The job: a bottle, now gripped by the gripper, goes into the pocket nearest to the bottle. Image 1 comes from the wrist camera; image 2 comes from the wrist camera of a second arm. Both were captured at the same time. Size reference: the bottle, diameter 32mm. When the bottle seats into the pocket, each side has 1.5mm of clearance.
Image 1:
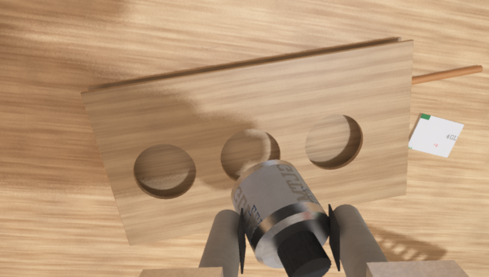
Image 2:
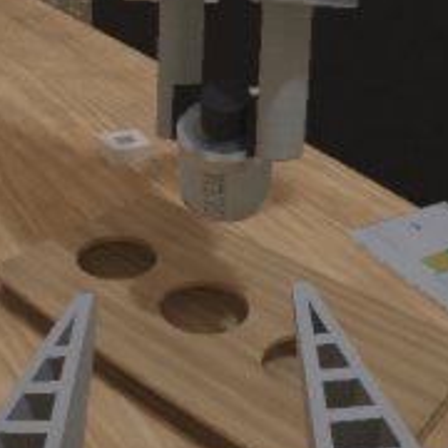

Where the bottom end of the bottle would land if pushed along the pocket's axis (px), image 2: (218, 298)
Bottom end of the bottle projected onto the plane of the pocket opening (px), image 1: (249, 144)
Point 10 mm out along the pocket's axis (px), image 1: (253, 165)
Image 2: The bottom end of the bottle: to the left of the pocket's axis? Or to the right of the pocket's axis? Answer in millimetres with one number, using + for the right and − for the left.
5.3
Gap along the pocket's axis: 46.8 mm
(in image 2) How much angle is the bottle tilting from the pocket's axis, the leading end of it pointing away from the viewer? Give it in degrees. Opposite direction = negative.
20.5
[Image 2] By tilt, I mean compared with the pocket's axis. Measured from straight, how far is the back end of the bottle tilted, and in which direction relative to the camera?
20.5°, toward the camera
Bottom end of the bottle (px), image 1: (263, 184)
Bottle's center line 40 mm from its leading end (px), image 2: (225, 108)
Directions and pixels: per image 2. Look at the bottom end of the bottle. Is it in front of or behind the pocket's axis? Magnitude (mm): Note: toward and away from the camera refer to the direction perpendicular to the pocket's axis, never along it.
Behind, 6.0 mm
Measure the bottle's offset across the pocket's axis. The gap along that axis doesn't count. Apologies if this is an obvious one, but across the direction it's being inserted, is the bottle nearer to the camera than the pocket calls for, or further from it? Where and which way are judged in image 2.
further
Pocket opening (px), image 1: (250, 157)
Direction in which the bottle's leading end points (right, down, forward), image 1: [-0.33, -0.59, 0.73]
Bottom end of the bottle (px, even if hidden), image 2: (225, 192)
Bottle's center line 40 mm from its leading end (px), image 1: (304, 259)
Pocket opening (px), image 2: (204, 306)
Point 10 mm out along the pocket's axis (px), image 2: (205, 285)
